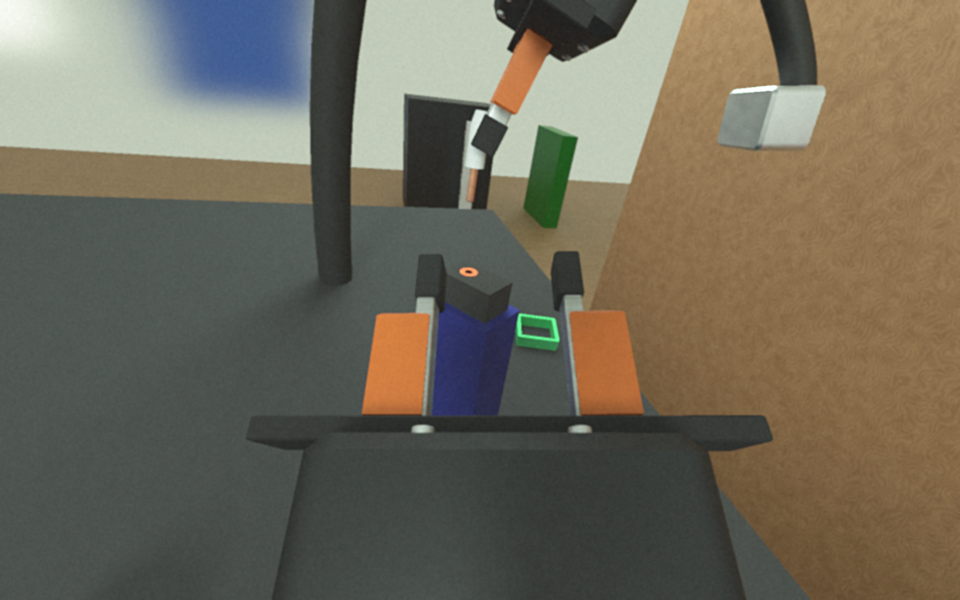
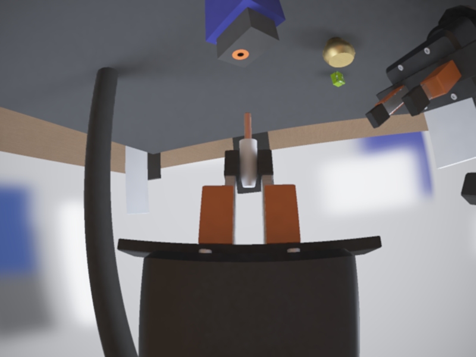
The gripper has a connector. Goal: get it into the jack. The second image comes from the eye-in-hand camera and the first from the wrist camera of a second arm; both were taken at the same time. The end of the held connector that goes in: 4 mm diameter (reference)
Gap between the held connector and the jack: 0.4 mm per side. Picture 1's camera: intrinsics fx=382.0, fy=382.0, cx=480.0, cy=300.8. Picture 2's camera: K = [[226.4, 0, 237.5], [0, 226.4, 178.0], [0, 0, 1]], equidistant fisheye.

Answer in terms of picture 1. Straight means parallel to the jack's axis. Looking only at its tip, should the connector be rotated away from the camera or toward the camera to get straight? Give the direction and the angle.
Away from the camera, 5°

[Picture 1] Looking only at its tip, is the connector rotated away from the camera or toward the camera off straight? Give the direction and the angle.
Toward the camera, 5°

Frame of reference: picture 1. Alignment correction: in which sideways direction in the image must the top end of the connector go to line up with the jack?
Left

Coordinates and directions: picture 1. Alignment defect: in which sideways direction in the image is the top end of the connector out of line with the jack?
Right

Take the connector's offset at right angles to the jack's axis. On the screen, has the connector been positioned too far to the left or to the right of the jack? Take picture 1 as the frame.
It has been positioned too far to the left.

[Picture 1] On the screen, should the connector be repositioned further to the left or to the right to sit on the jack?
It should be repositioned further to the right.

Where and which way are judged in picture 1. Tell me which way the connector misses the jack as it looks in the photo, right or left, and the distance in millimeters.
Left, 4.1 millimeters
